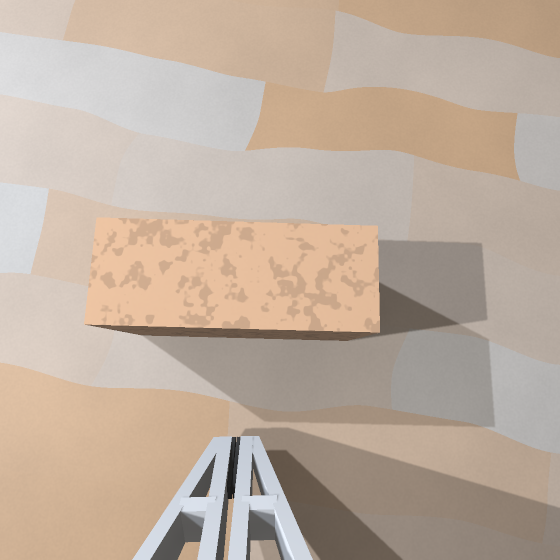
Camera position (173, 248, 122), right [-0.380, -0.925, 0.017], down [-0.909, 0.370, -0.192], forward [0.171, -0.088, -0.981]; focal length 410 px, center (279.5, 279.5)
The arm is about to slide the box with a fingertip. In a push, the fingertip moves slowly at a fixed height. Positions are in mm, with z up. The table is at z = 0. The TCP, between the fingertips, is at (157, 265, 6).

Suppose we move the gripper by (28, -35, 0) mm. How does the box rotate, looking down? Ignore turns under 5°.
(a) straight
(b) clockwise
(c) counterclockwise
c
